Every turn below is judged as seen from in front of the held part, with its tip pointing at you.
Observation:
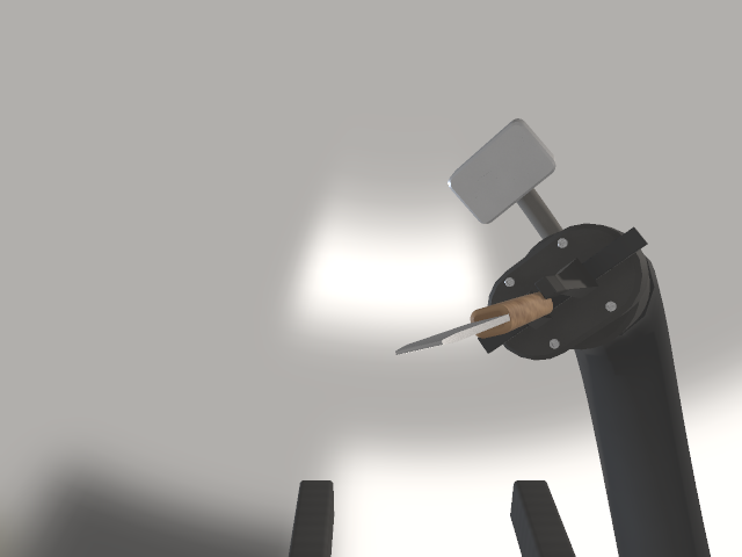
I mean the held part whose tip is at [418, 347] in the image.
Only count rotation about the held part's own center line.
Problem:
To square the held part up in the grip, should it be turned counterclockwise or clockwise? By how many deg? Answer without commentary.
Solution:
Counterclockwise, 21°
